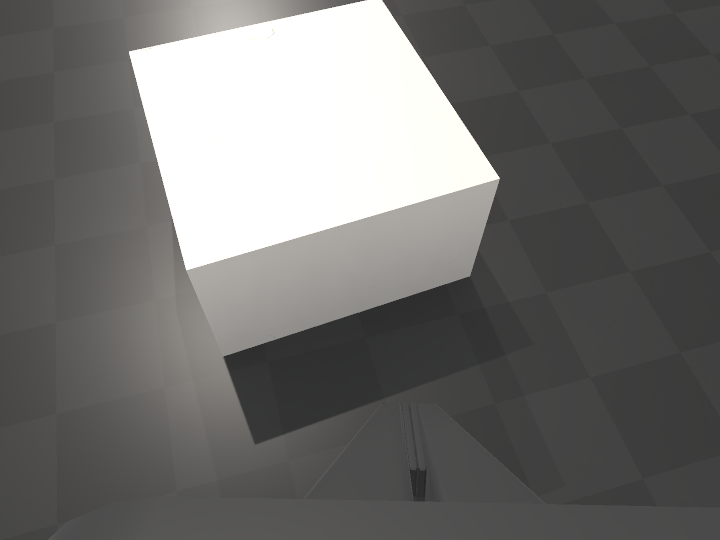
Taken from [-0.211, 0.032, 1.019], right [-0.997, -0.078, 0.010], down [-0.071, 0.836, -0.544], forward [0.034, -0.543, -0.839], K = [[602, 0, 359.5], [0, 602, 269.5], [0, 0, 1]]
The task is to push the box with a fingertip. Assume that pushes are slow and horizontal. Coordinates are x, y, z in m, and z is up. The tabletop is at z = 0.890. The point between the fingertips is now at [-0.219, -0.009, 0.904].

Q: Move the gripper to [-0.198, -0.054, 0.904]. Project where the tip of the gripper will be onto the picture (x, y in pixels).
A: [328, 226]

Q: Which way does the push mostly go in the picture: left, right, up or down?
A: up

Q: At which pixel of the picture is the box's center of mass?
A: [305, 167]

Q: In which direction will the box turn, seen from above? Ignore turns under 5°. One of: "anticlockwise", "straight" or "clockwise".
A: straight
